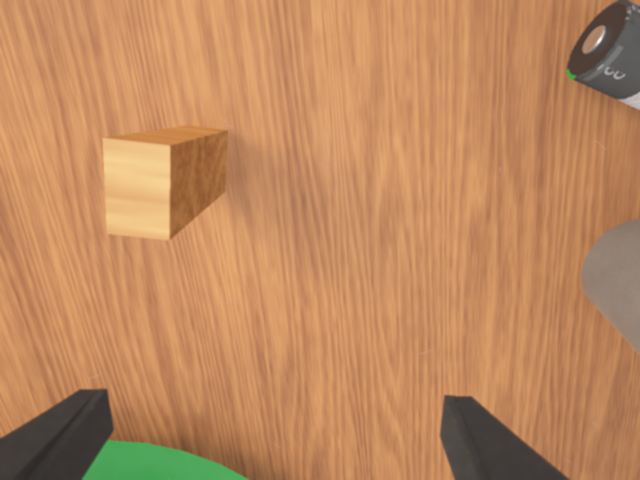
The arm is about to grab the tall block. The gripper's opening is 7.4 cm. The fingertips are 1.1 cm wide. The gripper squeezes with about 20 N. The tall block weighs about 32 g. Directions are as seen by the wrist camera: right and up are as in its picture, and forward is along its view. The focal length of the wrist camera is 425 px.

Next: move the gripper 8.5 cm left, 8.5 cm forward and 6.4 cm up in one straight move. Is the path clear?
No.

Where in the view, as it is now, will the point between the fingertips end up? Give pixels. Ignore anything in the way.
[95, 180]

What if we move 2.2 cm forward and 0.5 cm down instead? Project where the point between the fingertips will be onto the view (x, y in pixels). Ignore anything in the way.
[284, 397]

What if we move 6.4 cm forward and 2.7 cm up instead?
[293, 270]

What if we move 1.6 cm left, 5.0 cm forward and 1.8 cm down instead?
[244, 404]

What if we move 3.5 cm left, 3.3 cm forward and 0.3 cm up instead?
[170, 358]

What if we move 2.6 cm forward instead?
[285, 375]

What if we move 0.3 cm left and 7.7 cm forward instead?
[288, 335]
